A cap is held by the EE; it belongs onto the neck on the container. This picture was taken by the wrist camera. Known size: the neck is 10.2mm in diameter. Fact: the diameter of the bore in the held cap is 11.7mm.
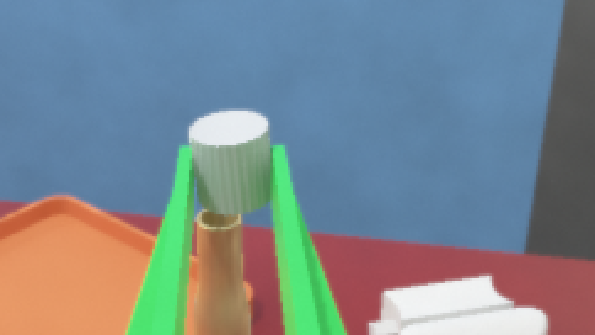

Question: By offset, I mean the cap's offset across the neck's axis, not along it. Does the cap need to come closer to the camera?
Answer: No.

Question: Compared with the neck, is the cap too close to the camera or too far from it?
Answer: Too close

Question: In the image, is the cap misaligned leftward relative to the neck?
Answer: No

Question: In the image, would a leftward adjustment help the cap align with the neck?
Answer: Yes

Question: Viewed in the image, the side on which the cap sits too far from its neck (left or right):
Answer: Right

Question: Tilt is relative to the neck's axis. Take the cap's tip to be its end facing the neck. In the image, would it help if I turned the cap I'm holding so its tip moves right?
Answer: No

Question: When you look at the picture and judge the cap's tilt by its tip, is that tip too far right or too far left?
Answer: The tip is too far right.
